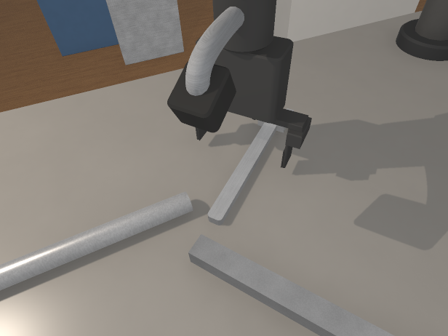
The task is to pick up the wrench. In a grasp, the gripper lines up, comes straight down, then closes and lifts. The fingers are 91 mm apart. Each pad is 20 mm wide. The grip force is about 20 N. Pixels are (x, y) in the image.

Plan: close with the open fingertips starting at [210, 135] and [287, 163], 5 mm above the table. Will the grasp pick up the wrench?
Yes
